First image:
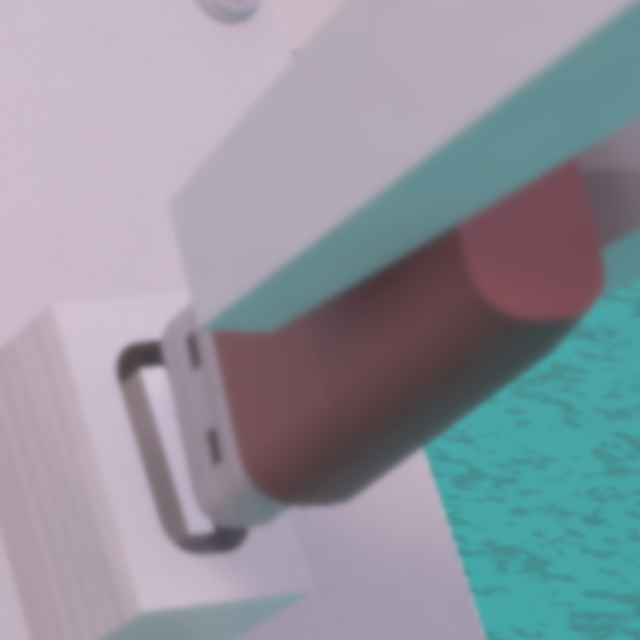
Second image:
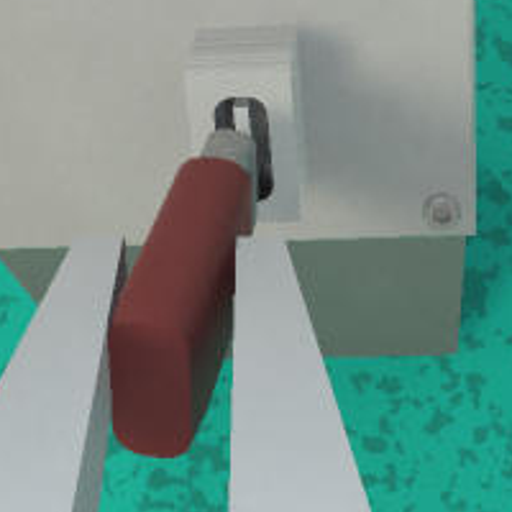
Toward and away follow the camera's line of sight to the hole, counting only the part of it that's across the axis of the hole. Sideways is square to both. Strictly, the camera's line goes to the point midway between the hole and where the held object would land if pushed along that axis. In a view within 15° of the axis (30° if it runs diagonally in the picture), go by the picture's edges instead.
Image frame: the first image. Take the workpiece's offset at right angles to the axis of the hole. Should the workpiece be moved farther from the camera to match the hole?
Yes

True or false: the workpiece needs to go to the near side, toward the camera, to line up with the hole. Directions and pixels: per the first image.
False

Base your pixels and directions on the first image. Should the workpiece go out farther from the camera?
Yes

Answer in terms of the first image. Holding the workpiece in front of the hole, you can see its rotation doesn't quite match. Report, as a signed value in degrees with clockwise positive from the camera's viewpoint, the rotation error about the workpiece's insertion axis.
+5 degrees

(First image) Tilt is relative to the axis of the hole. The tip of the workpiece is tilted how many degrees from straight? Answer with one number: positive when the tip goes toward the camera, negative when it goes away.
-6°

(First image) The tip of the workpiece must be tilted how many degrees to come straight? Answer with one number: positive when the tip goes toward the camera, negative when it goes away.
+6°
